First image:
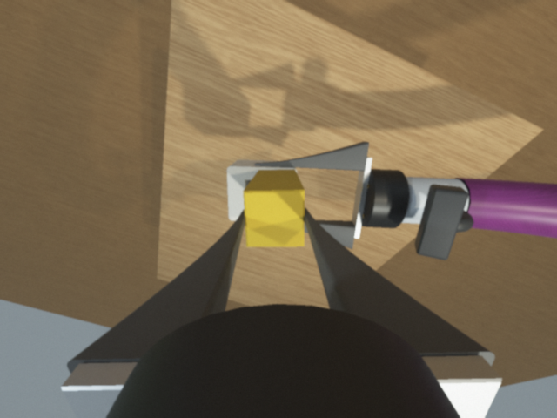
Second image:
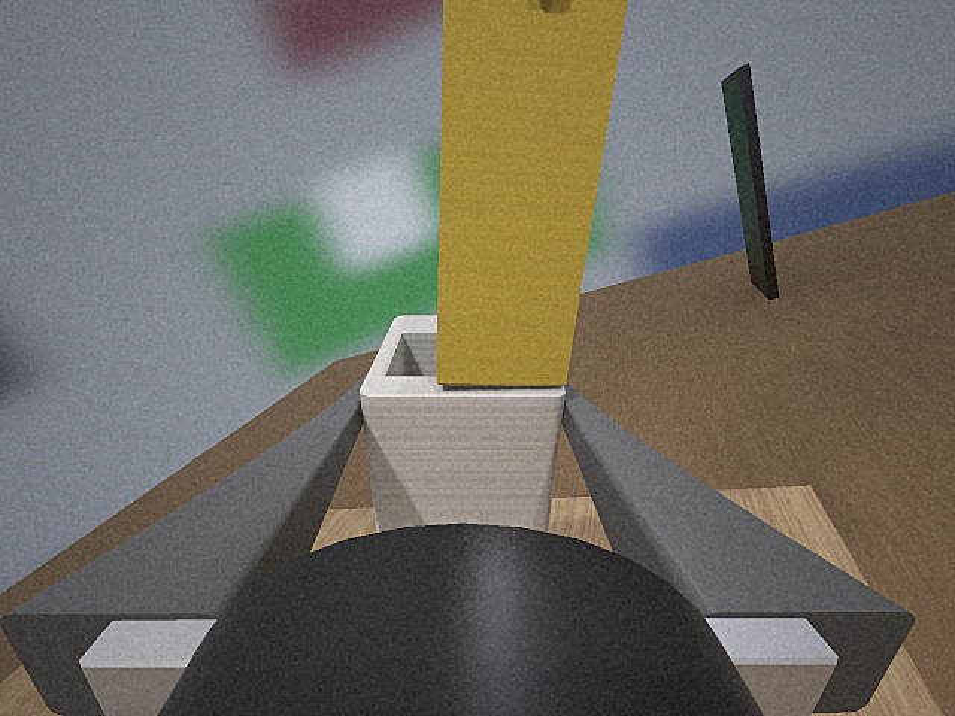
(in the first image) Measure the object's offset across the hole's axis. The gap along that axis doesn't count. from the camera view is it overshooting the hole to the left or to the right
to the right

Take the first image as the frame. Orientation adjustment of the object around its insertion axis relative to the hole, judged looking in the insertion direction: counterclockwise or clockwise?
clockwise

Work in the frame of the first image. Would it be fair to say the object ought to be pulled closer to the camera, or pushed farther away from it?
pushed

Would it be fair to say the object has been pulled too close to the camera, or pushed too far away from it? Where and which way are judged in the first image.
pulled

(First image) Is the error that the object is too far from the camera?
No

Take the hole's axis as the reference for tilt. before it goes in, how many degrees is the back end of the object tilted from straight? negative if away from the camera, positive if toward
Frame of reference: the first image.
+2°
